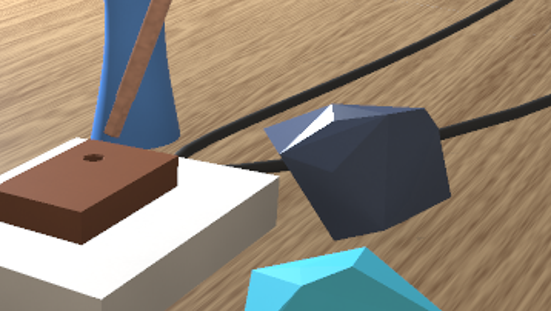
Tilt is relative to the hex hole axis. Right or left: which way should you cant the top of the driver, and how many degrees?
Left, 20 degrees

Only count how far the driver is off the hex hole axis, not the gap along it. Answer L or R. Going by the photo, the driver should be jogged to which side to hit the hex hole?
L

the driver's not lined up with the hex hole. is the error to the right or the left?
to the right
